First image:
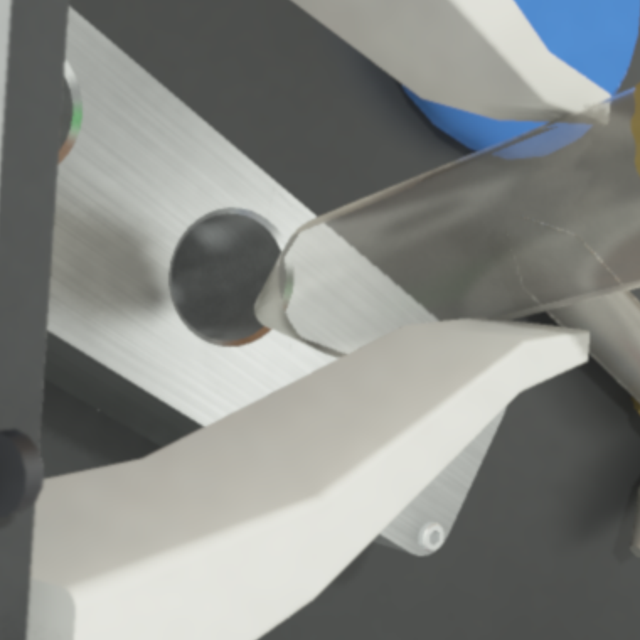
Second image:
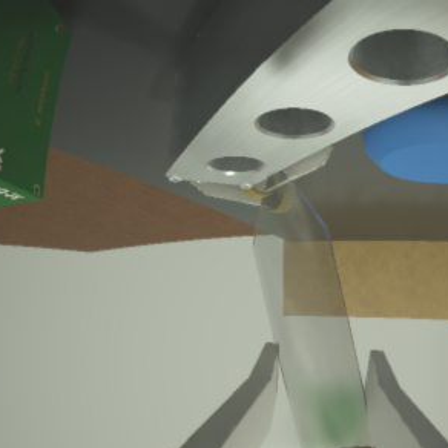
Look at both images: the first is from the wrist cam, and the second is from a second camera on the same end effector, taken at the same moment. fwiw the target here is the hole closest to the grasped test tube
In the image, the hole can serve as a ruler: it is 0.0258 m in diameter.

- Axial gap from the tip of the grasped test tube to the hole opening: 20 mm
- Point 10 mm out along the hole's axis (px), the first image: (262, 278)
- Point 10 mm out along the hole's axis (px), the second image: (294, 150)
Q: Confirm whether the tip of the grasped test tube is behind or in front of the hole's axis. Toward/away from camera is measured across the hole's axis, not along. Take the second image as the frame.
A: In front
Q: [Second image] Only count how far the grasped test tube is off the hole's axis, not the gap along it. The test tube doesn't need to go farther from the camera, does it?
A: Yes, it does.
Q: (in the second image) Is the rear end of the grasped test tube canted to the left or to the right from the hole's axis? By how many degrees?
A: Right, 13°
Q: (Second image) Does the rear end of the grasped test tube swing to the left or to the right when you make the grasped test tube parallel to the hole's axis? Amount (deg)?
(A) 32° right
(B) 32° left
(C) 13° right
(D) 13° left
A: D
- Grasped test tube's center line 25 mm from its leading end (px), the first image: (350, 283)
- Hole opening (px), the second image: (294, 124)
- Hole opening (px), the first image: (234, 277)
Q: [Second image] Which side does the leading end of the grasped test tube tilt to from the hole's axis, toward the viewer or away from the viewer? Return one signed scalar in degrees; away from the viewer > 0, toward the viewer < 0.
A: 1
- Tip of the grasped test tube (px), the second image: (275, 174)
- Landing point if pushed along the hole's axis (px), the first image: (211, 305)
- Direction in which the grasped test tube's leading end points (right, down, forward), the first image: [-0.73, 0.21, 0.65]
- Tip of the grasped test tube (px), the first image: (269, 310)
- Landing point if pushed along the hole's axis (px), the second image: (277, 119)
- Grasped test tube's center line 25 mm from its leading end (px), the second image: (292, 245)
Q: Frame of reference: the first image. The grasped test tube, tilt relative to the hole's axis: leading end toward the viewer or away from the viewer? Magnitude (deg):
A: Away, 1°
